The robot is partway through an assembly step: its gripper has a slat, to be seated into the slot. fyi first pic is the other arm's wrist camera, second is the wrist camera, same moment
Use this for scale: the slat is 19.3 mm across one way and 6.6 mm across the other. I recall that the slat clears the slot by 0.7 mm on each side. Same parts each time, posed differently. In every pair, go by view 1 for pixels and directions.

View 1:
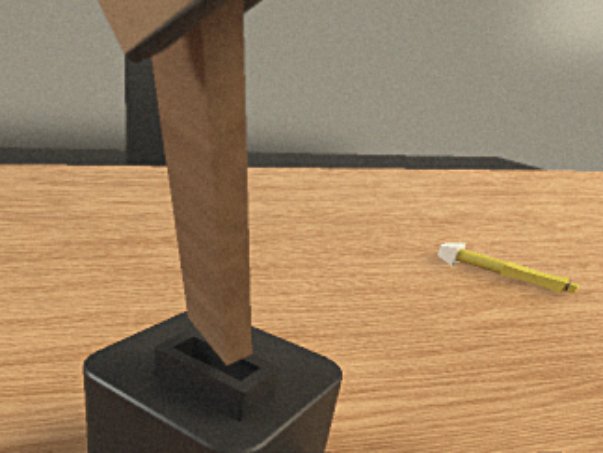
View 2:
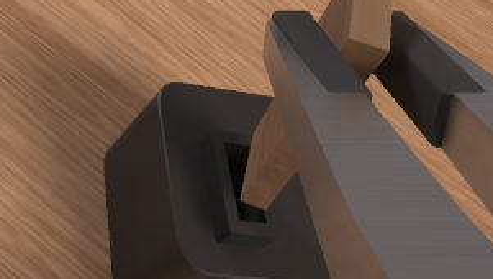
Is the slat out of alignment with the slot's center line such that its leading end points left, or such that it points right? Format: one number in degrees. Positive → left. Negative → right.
-7
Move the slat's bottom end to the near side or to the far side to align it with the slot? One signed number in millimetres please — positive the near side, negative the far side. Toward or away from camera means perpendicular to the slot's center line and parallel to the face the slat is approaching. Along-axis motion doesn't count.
2.7
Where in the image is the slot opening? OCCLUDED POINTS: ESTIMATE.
(215, 357)

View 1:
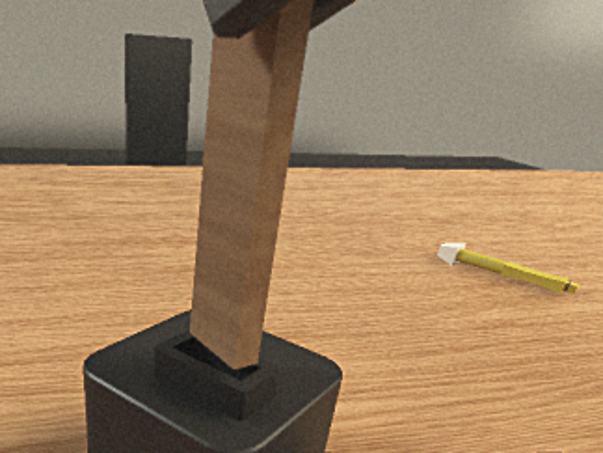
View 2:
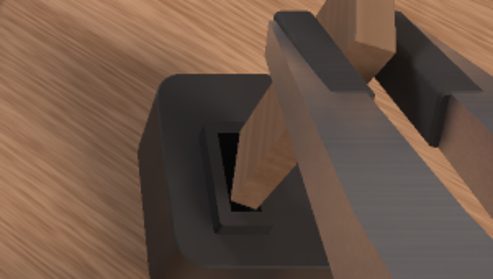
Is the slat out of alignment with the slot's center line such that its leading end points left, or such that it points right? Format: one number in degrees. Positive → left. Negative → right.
1
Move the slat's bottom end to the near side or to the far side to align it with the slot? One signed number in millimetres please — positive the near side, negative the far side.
1.5
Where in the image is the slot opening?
(215, 357)

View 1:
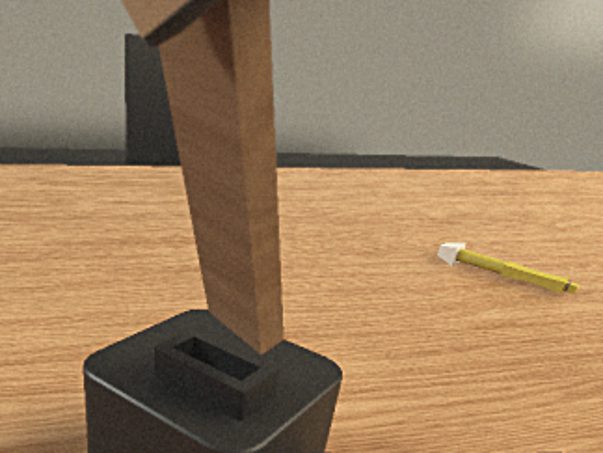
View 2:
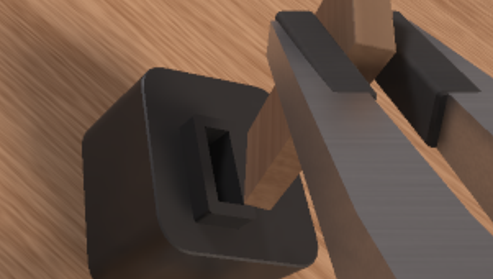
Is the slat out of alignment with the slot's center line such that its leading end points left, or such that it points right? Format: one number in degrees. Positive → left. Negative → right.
-10
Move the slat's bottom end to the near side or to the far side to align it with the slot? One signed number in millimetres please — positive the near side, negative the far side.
1.3
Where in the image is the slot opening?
(215, 357)
